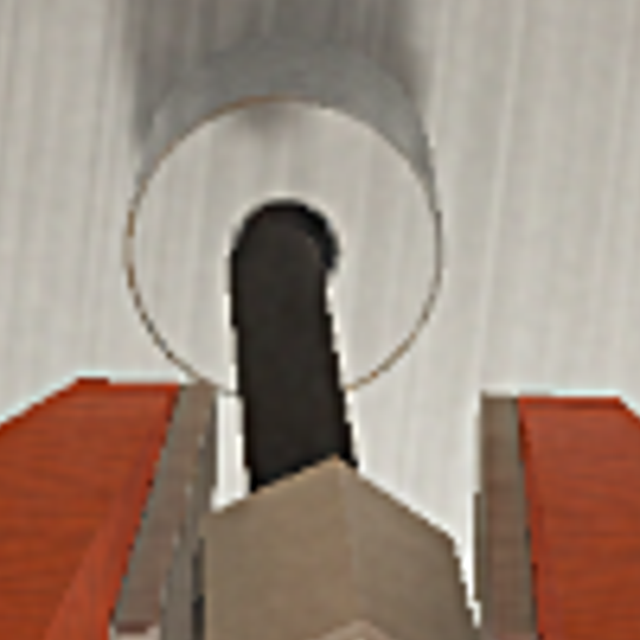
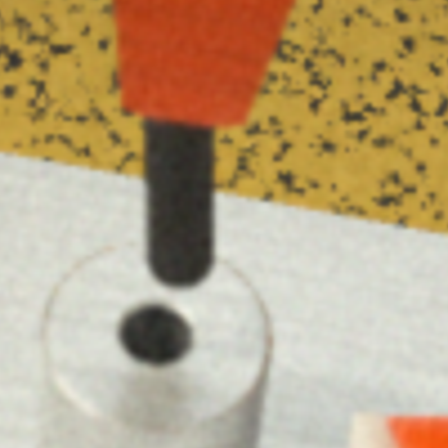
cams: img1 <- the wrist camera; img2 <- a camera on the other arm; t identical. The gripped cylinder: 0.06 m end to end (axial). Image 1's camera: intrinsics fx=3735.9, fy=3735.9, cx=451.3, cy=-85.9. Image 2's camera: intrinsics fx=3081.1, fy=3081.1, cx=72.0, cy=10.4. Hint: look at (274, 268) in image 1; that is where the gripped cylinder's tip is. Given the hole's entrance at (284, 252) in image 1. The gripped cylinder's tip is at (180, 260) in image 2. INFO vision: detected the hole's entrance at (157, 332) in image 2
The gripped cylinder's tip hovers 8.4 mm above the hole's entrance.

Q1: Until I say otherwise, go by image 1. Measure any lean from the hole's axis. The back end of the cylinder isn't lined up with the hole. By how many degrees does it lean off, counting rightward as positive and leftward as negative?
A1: +3°

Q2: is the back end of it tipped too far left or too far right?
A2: right

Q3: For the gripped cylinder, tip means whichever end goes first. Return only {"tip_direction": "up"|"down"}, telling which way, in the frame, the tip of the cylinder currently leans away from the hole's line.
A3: {"tip_direction": "up"}

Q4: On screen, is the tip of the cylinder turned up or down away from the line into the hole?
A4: up

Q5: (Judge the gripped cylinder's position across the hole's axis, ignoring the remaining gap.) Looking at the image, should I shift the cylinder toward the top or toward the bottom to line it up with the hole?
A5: Shift it toward the bottom of the image.

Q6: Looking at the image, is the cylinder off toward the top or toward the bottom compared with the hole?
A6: It's off toward the top of the image.

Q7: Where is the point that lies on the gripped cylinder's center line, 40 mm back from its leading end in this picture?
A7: (314, 564)

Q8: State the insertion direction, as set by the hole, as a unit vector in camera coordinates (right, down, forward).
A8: [-0.03, -0.14, 0.99]

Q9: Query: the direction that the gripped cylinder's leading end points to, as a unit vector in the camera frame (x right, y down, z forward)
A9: [-0.09, -0.19, 0.98]

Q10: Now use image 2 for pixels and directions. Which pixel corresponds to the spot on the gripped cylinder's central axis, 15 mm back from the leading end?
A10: (179, 136)

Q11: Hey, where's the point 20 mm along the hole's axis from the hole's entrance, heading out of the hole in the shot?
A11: (172, 163)

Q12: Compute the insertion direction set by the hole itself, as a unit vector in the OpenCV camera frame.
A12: [-0.03, 0.64, 0.77]

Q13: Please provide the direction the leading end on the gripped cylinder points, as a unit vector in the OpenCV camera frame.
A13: [0.03, 0.60, 0.80]

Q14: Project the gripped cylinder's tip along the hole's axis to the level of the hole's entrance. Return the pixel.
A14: (173, 328)

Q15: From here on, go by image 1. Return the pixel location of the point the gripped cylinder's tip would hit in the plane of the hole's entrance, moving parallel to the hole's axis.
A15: (276, 230)

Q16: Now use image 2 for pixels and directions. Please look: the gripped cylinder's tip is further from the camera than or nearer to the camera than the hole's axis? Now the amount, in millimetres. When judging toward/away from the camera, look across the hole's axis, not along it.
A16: 0 mm
